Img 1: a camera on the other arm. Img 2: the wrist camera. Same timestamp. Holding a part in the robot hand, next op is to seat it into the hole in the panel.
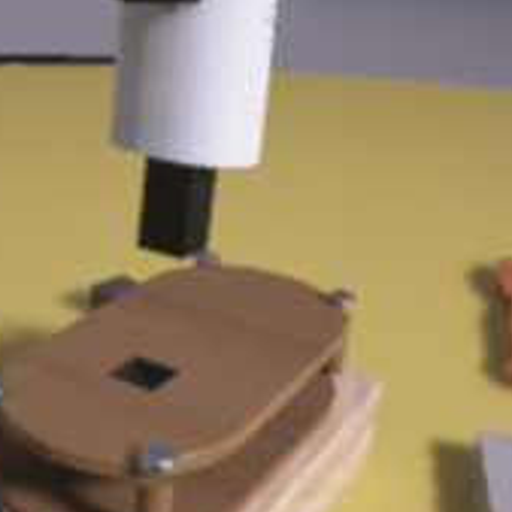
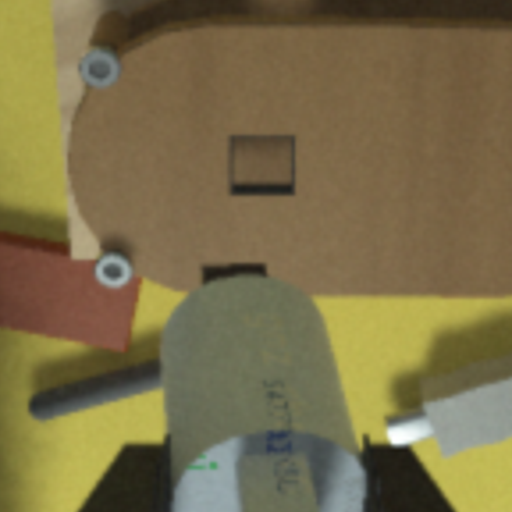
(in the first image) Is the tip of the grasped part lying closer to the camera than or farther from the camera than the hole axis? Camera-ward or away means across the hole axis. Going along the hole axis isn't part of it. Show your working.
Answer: The first image: tip at (171, 249), hole at (143, 372)
The second image: tip at (233, 289), hole at (262, 165)
Let g be the gap along the axis, d the offset away from the first image's camera, and s the offset to the right in the first image
s ≈ 2.9 mm
In the first image it looks 18.0 mm out along the axis: 0.88 g + 0.47 d = 18.0
In the second image it looks -3.4 mm across the axis (right is positive): 0.87 d + 0.5 s = -3.4
Solving: g = 23.4 mm, d = -5.6 mm
So: closer
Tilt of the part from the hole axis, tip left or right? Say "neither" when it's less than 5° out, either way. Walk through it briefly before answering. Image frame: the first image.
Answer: Tip at (171, 249)
30 mm back along its center line: (193, 41)
If it were straight, that would be at (181, 42)
The difference has a component of 12.4 px right
At about 7.32 px/mm, that's 12.4 / 7.32 = 1.7 mm
Its tail end leans asin(1.7 / 30) = 3° that way, so its tip points left
So: neither
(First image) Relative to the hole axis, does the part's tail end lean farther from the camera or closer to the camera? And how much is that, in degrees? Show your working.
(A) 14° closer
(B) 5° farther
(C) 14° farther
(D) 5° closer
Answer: If it were straight, the part would be seen about 69° from end-on
It's seen about 74° from end-on
Its tail end leans 74 - 69 = 5° farther from the camera, so its tip points closer to the camera
So: B
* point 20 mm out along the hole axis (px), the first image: (151, 256)
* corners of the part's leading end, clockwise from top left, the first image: (136, 247), (162, 238), (206, 251), (182, 260)
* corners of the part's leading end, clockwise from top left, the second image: (200, 264), (264, 260), (264, 314), (202, 318)
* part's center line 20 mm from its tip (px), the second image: (249, 387)
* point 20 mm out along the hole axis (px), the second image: (261, 237)
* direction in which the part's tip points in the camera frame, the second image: [-0.11, -0.58, 0.81]
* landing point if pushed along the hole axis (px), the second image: (237, 200)
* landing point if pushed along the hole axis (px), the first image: (160, 391)
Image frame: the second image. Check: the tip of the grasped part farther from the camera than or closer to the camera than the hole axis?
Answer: farther
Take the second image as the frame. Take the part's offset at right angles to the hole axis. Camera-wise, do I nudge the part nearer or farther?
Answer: nearer
